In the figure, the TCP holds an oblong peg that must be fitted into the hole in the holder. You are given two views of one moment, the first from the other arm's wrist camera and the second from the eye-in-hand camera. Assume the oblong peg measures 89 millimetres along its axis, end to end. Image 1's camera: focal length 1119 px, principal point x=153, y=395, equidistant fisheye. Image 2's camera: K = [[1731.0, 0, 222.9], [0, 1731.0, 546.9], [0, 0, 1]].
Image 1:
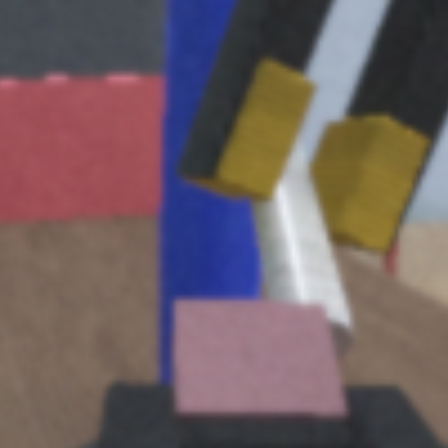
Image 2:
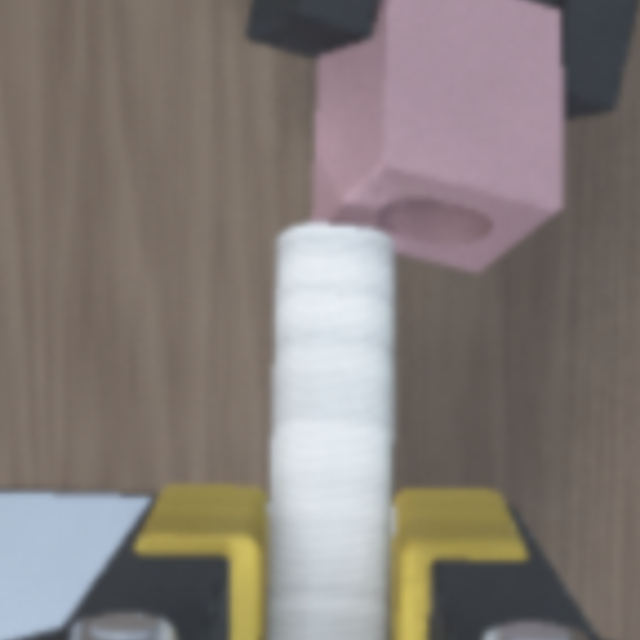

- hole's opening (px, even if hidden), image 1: x=246, y=347
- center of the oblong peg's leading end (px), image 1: x=314, y=338
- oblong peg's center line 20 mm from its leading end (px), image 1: x=298, y=263
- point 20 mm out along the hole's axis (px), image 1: x=237, y=269
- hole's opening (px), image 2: x=433, y=222
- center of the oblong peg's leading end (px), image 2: x=335, y=244
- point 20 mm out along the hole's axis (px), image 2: x=430, y=399
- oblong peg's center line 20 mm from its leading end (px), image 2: x=332, y=426
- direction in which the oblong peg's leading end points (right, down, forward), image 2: [0.04, -0.96, 0.29]
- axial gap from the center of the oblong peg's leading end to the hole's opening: 4.4 mm
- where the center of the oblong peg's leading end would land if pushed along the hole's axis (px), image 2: x=337, y=205
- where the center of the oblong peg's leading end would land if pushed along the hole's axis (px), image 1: x=317, y=356
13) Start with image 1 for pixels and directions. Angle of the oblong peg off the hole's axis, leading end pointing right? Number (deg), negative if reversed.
1.2
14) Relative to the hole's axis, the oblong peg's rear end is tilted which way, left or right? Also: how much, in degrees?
1.2° left
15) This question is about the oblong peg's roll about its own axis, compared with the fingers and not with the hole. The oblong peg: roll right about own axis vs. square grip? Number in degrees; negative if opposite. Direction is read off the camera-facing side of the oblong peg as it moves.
-9.2
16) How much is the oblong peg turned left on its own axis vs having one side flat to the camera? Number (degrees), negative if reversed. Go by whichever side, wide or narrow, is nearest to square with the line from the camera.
-31.7
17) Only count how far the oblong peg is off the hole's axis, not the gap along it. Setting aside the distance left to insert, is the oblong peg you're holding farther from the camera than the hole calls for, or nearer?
Farther
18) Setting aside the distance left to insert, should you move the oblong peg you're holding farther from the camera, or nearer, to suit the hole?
Nearer
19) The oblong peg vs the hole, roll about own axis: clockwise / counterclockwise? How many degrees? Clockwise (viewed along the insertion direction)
16.3° counterclockwise
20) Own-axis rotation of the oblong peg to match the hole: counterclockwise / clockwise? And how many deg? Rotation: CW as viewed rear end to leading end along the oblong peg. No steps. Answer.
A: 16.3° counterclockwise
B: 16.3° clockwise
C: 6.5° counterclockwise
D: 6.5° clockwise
B
